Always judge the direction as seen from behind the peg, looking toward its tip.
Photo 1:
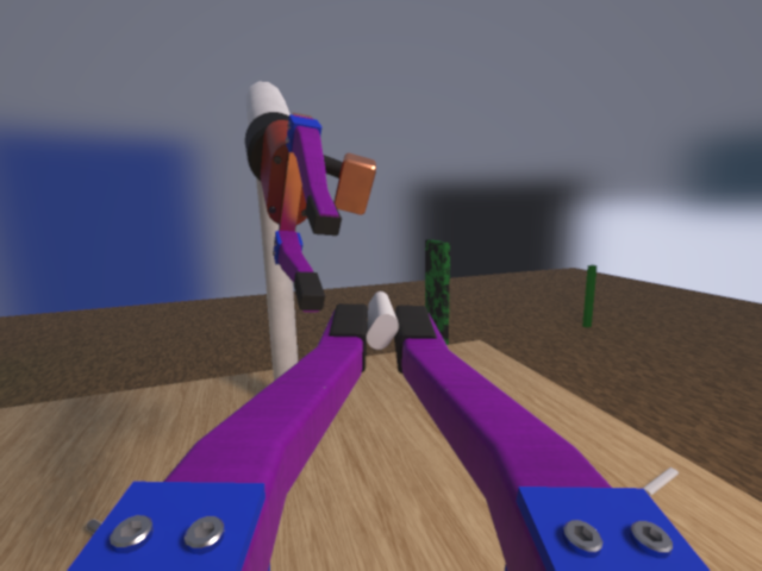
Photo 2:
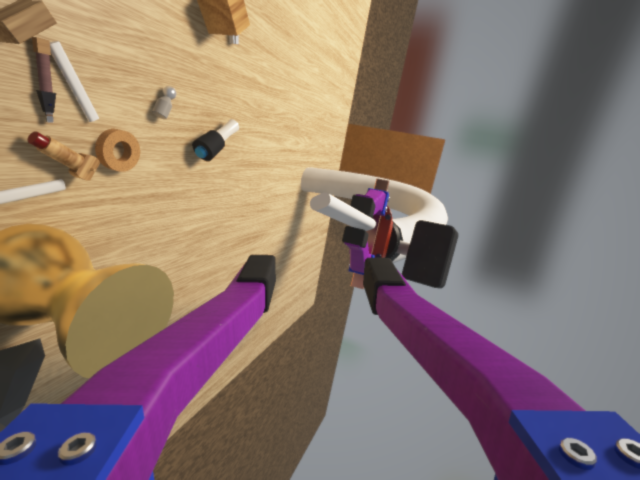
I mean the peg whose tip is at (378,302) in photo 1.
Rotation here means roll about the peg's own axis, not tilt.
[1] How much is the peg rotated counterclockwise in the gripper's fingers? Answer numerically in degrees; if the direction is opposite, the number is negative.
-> -31.5
